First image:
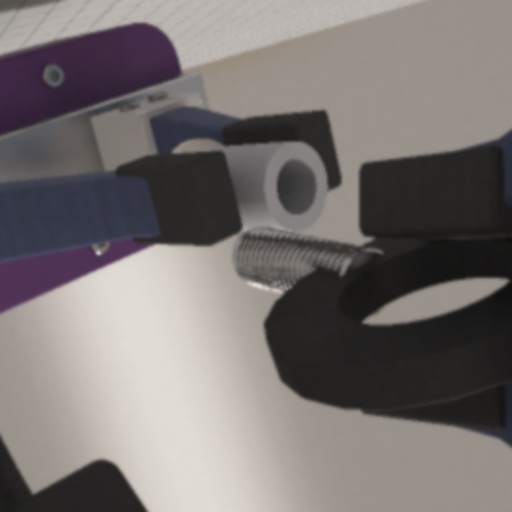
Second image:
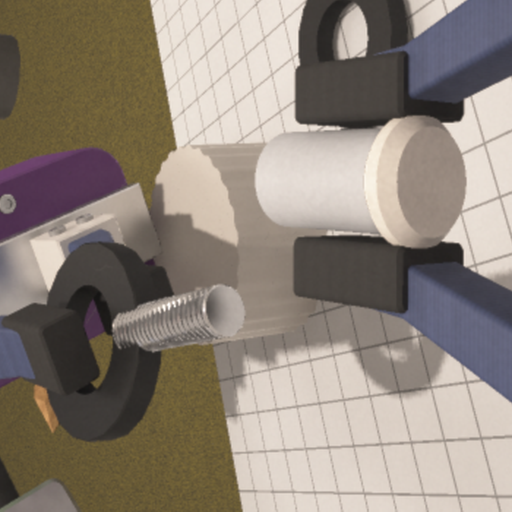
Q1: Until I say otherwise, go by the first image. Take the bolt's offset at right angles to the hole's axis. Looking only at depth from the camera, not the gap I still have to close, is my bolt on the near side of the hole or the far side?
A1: It's on the near side.

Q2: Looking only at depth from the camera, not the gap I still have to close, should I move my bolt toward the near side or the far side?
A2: Toward the far side.

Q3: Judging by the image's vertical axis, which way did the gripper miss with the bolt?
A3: Down

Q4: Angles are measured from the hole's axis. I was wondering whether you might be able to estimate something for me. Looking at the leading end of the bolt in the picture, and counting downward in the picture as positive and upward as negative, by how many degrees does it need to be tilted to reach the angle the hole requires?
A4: +5°

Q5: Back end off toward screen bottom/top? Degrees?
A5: Toward screen bottom, 5°

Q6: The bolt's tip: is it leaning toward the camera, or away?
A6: away

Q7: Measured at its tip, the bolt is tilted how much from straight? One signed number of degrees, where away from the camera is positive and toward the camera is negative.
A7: +15°

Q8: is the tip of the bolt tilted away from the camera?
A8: yes
